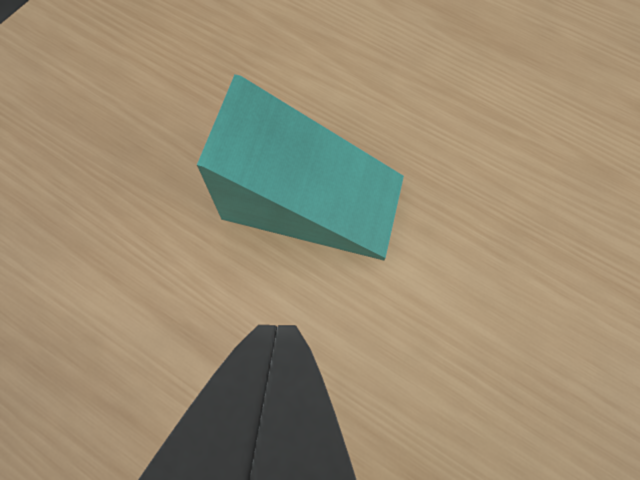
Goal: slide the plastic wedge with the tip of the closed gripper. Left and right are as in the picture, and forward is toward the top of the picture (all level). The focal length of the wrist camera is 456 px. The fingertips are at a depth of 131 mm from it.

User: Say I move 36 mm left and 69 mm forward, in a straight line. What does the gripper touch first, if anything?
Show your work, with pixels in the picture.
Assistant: Path of the gripper's tip: (277, 335) to (179, 131)
Height above the table: 14 mm to 14 mm
After 43 mm, a finger hits the plastic wedge at (233, 201).
Answer: The plastic wedge

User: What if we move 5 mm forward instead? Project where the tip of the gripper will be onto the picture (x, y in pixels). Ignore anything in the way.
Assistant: (278, 317)

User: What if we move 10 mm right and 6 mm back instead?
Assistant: (310, 356)

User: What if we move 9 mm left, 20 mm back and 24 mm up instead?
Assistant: (226, 406)

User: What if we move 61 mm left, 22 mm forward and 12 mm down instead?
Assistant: (93, 272)
